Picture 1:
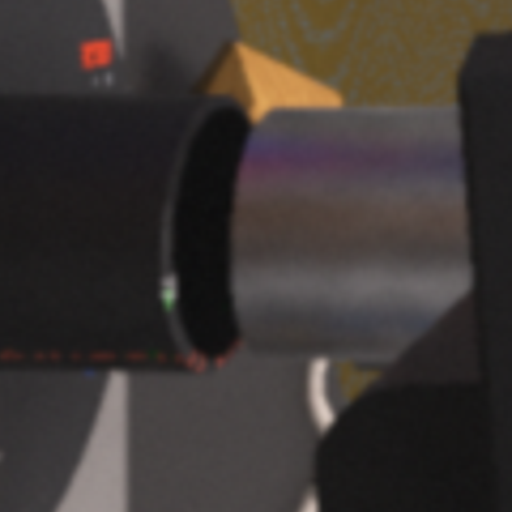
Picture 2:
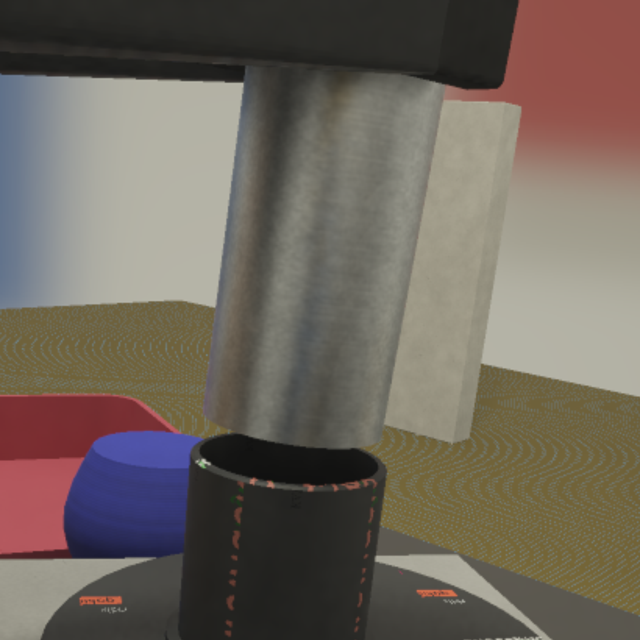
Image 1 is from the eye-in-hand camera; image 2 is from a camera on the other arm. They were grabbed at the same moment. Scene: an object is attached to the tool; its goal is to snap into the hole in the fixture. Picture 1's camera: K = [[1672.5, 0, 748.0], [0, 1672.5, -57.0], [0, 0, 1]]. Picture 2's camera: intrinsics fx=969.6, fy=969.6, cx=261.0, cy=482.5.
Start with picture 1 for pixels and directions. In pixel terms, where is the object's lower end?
(271, 232)
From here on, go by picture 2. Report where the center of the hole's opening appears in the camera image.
(288, 456)
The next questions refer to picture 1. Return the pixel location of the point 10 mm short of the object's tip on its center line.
(363, 232)
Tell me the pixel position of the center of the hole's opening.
(222, 231)
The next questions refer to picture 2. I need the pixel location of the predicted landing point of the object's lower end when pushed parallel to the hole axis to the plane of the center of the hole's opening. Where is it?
(288, 456)
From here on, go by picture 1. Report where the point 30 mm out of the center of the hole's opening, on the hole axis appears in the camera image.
(494, 232)
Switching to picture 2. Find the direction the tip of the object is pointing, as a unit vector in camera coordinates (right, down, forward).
[-0.14, 0.95, 0.29]
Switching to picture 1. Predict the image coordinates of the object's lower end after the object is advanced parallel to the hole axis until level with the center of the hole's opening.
(222, 232)
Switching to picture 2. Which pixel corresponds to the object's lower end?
(292, 422)
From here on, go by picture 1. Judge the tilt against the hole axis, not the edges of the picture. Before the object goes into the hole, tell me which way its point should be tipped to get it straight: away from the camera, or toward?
Away
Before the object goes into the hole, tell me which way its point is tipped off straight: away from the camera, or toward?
Toward
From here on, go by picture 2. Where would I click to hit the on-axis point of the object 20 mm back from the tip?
(312, 288)
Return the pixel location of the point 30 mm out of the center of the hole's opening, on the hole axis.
(309, 255)
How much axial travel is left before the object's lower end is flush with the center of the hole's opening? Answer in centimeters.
0.5 cm
